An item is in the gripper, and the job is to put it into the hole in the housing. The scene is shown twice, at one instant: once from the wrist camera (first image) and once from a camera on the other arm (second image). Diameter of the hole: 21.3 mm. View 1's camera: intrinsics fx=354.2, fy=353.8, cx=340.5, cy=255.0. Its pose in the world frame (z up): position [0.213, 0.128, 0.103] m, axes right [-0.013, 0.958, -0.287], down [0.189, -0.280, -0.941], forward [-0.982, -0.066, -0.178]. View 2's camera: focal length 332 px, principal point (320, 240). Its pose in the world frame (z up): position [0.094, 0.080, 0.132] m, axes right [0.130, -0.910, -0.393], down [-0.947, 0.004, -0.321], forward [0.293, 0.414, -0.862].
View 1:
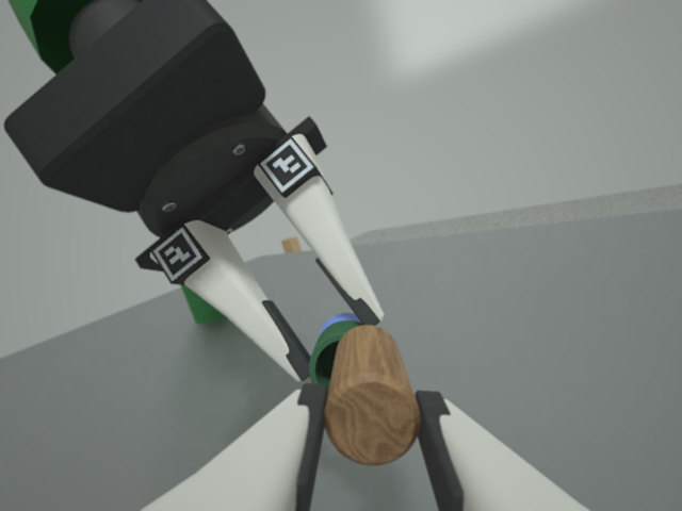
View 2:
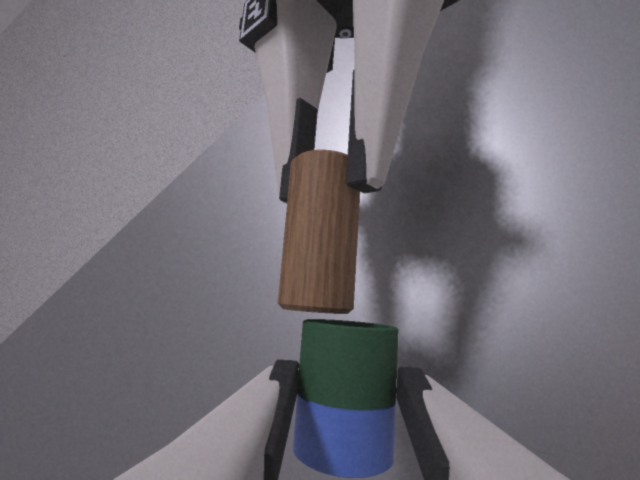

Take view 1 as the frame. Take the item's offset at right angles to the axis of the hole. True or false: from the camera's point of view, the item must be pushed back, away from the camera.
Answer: True
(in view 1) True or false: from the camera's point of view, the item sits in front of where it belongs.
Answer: True
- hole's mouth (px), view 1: (345, 370)
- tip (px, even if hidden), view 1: (367, 354)
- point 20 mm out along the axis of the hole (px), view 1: (343, 396)
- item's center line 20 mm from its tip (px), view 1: (369, 378)
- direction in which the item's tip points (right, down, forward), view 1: [0.05, -0.06, 1.00]
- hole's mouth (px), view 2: (350, 323)
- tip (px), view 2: (315, 311)
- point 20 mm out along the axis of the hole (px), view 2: (354, 251)
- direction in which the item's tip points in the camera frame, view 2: [-0.08, 0.98, -0.17]
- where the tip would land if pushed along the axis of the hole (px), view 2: (314, 320)
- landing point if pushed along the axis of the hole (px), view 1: (367, 352)
